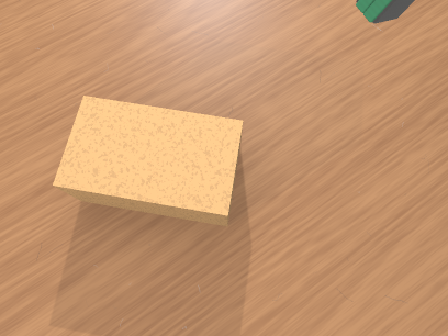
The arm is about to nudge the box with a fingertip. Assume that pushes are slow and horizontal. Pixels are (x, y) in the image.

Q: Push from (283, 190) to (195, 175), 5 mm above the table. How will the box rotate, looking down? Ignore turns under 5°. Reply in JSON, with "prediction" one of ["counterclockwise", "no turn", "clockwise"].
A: {"prediction": "no turn"}
